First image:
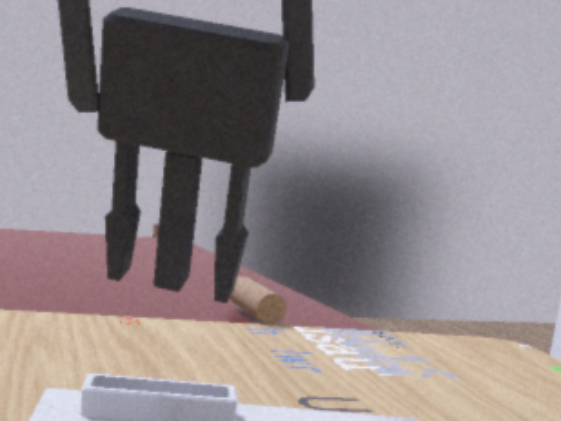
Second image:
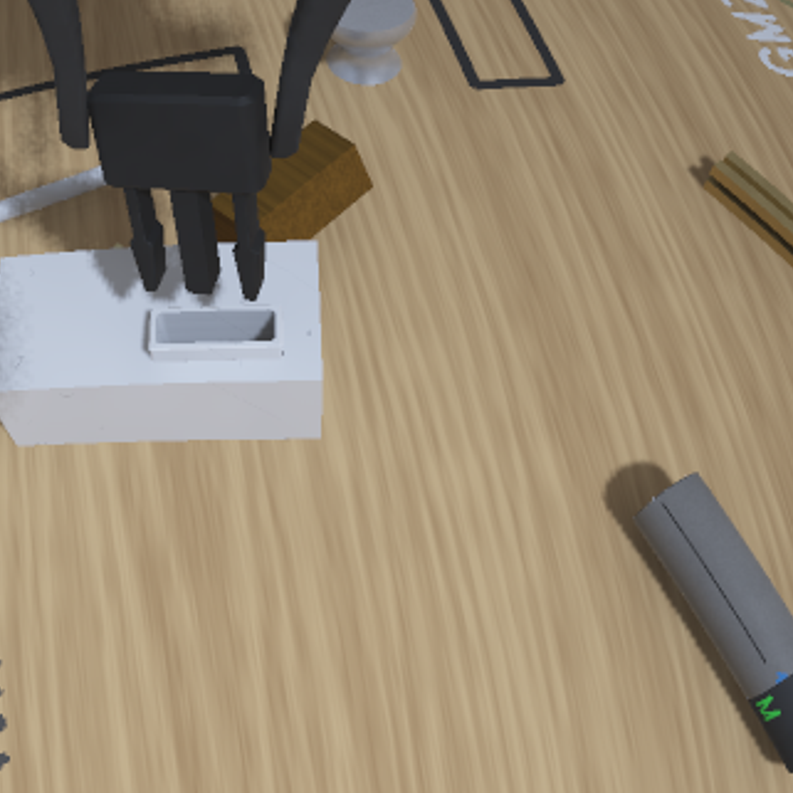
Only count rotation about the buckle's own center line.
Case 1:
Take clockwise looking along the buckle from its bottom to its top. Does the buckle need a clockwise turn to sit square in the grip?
yes

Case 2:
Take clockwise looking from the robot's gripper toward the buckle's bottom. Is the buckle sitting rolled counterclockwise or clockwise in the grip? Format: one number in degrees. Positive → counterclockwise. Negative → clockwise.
-15

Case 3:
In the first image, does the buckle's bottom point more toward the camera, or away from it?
away

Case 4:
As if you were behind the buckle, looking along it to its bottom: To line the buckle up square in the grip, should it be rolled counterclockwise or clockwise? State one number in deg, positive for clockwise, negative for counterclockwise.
-15
